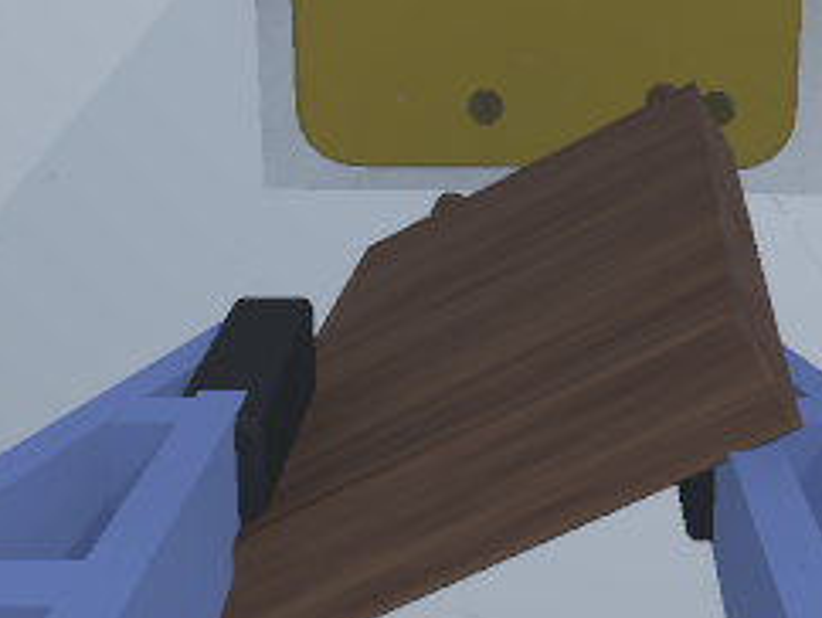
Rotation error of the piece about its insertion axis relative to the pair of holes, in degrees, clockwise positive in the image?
-29

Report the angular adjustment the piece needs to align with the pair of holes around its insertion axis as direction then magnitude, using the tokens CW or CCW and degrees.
CW 29

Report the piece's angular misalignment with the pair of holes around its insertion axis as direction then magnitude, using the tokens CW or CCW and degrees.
CCW 29

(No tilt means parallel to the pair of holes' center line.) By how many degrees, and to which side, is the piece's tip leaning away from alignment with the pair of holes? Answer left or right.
3 degrees, right

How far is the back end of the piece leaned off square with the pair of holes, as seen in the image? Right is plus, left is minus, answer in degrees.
-3°

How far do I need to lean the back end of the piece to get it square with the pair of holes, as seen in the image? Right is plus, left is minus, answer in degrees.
3°

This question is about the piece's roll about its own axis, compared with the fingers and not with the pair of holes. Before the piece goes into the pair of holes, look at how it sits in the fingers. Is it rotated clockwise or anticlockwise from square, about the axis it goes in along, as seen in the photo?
It's rotated anticlockwise from square.

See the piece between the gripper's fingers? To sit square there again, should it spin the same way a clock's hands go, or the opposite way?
It should spin the same way as a clock's hands, by 29°.

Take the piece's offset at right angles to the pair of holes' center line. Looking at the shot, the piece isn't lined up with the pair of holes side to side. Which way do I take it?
Right

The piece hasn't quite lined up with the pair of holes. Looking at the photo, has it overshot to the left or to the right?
It has overshot to the left.

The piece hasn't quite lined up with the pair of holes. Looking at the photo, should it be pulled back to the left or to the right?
It should be pulled back to the right.

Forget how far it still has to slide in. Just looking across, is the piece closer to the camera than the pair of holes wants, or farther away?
farther away

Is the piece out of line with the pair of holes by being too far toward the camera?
No

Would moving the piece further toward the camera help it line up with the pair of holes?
Yes
